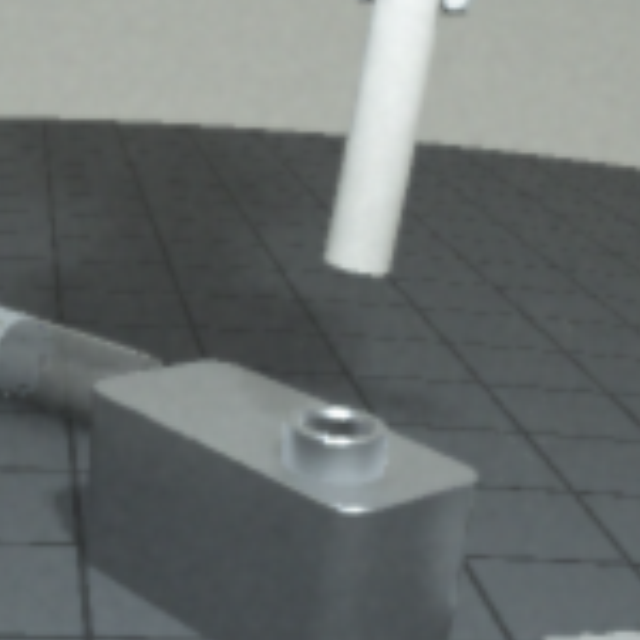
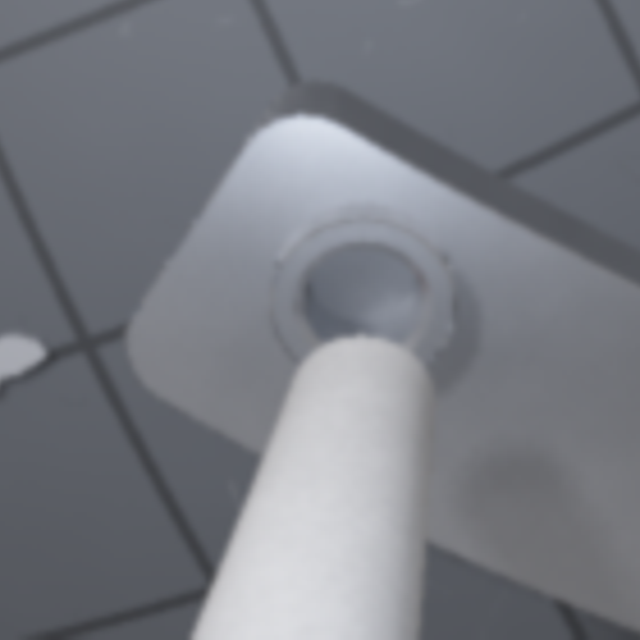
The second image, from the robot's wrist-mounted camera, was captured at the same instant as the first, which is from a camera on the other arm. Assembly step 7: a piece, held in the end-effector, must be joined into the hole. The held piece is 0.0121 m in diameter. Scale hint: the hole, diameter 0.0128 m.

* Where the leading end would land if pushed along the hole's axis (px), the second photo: [362, 307]
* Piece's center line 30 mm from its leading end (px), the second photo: [326, 564]
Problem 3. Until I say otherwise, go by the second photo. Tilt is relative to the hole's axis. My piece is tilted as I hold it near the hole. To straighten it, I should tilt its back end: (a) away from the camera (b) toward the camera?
b
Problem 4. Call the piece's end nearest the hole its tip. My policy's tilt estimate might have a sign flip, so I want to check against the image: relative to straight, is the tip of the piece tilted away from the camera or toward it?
The tip is tilted toward the camera.
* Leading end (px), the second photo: [363, 400]
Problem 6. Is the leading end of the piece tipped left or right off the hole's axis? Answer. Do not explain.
Right
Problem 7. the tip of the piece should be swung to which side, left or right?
left
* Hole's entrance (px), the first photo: [337, 422]
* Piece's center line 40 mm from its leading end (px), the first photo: [398, 51]
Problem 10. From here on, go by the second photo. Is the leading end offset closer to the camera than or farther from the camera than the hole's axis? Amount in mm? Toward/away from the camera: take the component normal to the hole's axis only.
Farther, 0.2 mm
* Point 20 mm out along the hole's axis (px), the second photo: [363, 360]
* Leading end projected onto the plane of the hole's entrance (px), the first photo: [338, 422]
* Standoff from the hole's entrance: 30.9 mm
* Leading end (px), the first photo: [356, 264]
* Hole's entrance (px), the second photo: [362, 305]
